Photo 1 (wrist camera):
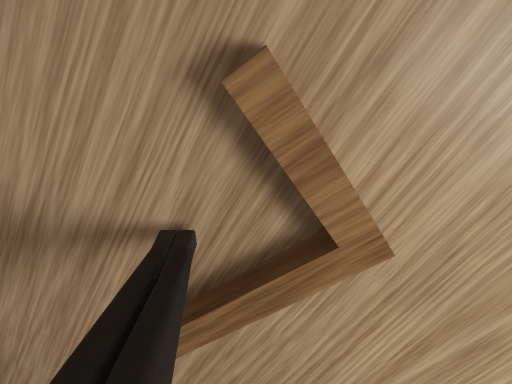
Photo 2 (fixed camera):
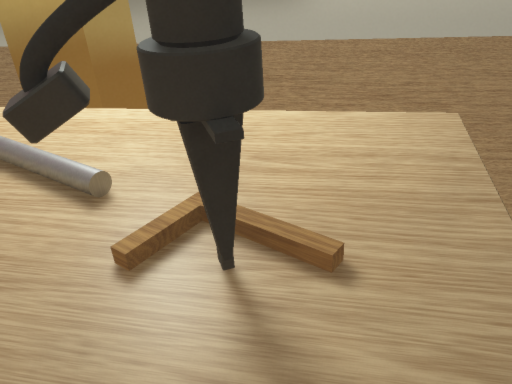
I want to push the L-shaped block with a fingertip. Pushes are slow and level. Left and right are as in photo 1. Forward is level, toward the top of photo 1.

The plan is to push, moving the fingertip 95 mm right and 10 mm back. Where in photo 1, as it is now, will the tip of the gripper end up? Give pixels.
(396, 257)

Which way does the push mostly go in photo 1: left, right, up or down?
right

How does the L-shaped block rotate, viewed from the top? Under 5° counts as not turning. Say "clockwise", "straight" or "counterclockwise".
clockwise
